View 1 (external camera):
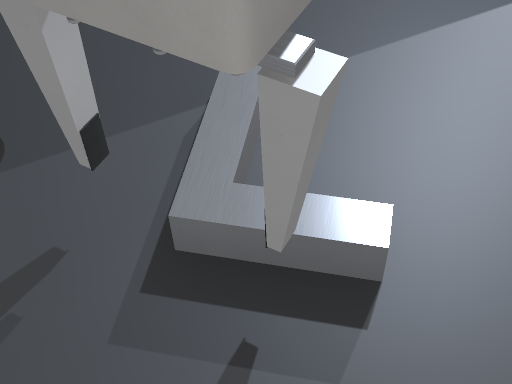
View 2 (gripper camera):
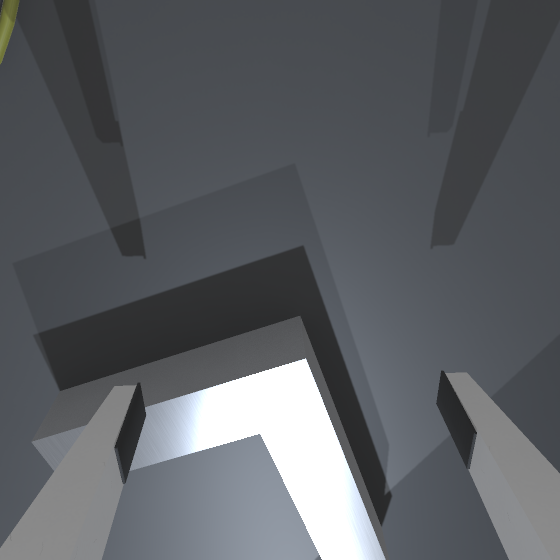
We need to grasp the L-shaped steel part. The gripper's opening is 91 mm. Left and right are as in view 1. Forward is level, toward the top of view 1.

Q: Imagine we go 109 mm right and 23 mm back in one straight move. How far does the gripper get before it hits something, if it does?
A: All the way
